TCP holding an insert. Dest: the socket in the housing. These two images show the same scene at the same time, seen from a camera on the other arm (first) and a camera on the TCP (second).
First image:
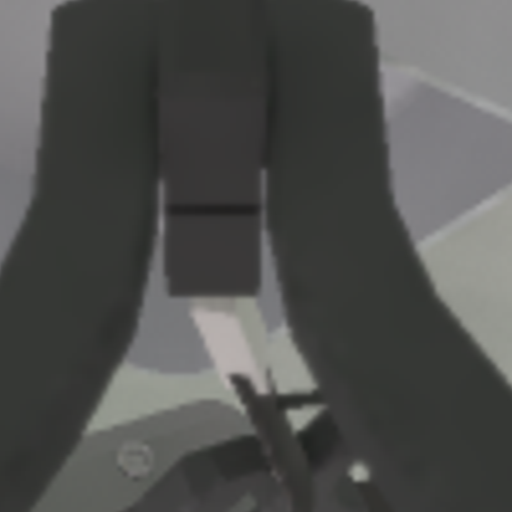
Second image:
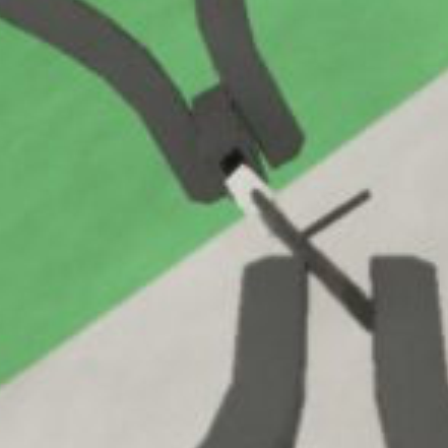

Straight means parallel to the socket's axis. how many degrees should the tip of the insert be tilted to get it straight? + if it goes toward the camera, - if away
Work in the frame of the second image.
+2°

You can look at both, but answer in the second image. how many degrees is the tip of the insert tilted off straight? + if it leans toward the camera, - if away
-2°

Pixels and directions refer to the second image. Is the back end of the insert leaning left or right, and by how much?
Right, 11°

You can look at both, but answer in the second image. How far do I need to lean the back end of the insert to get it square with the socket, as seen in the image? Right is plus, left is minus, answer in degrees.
-11°
